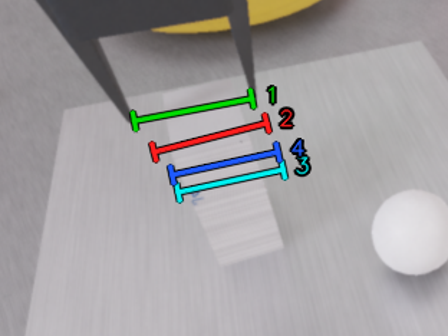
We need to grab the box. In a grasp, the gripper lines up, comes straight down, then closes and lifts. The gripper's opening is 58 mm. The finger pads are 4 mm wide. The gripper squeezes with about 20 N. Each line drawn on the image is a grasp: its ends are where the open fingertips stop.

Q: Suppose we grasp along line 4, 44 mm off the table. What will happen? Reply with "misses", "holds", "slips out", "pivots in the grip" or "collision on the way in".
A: holds
